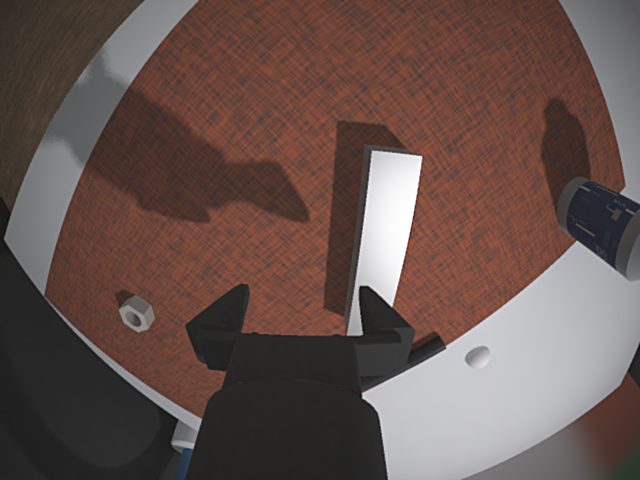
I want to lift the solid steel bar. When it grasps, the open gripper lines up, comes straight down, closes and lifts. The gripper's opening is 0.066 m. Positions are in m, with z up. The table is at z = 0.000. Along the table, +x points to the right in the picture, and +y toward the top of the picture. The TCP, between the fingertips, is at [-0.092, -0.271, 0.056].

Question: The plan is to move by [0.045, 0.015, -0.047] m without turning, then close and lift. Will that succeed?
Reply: Yes
